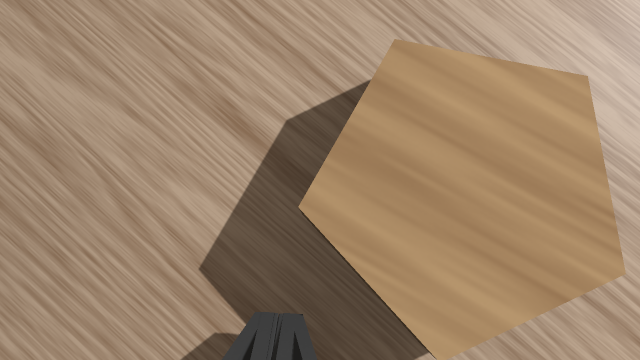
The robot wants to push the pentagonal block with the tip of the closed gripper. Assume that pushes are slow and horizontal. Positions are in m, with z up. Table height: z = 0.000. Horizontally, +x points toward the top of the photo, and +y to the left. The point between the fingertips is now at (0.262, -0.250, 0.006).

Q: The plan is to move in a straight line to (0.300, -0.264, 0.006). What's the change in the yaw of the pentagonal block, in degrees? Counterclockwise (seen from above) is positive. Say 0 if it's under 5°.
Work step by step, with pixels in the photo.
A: The push goes from (278, 338) to (333, 192).
In the photo, it goes mostly up.
The center of mass is at (455, 193). Projected to the push's height, it's at (449, 195).
The push's line passes left of the center of mass.
Pushing up, left of the center of mass, turns it clockwise.
Answer: -22

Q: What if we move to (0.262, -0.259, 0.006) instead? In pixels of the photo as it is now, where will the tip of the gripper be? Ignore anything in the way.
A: (314, 338)
